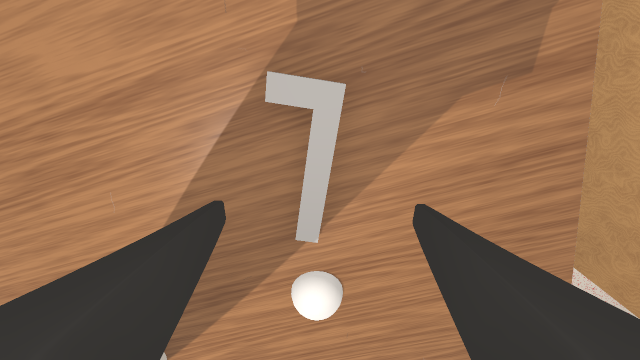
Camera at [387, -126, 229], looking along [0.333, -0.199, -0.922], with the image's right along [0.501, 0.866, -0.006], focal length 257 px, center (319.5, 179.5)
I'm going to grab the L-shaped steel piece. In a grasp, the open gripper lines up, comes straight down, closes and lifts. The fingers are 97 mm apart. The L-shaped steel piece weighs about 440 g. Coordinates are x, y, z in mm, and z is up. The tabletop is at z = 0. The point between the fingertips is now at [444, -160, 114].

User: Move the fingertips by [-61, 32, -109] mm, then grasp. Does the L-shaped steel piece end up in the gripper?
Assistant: No.
